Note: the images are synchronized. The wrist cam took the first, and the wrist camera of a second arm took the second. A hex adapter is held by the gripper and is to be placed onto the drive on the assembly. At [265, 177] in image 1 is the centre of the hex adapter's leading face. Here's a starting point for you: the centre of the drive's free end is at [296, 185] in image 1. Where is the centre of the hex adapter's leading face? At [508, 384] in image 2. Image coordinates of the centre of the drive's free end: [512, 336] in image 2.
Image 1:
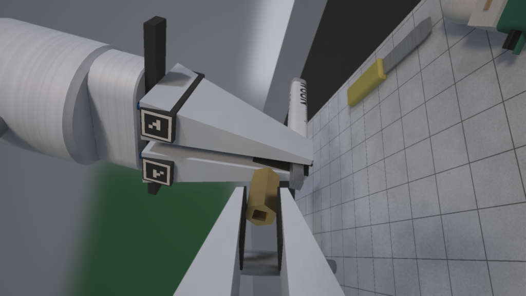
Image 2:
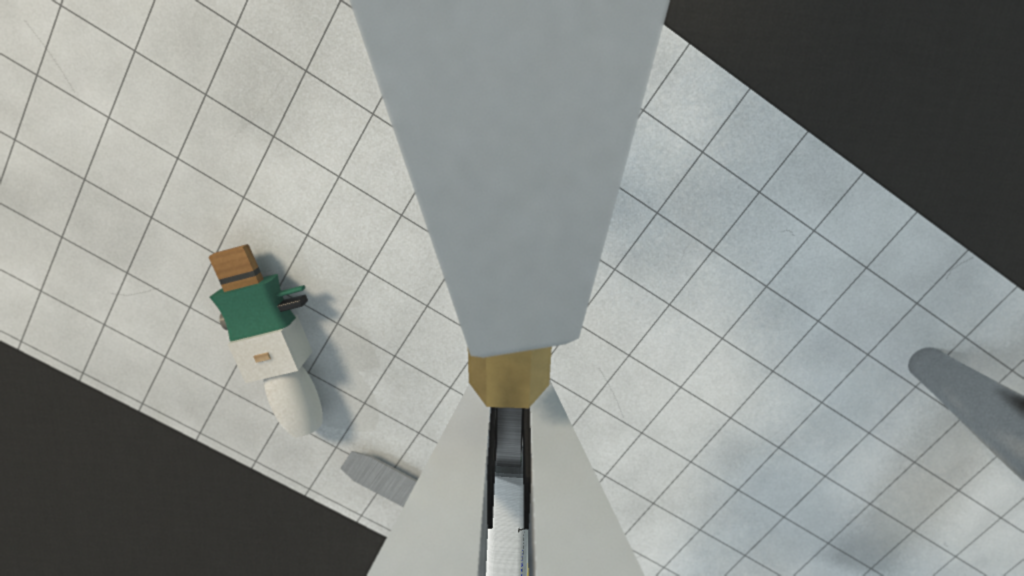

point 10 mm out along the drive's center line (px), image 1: [296, 199]
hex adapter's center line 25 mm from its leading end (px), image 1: [260, 214]
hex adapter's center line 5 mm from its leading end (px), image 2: [509, 364]
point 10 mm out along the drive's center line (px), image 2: [513, 296]
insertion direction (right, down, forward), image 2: [-0.02, 0.86, 0.50]
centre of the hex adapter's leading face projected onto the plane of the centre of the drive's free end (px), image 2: [508, 385]
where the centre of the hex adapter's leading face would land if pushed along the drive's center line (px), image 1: [265, 177]

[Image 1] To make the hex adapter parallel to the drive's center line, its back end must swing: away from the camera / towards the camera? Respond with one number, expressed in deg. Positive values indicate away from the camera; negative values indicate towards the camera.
0.1

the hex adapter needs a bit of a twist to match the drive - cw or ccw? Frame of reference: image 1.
cw

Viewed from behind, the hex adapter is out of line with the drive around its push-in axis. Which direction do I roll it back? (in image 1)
Clockwise

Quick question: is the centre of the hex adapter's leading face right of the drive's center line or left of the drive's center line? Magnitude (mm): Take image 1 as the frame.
left, 16.5 mm

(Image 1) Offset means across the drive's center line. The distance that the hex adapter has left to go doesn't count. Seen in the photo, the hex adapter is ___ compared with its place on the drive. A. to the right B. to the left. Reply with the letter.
B

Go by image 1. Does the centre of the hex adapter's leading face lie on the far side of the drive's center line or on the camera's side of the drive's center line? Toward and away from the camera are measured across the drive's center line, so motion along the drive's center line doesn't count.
camera's side

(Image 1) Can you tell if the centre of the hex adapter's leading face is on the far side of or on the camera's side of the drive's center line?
camera's side
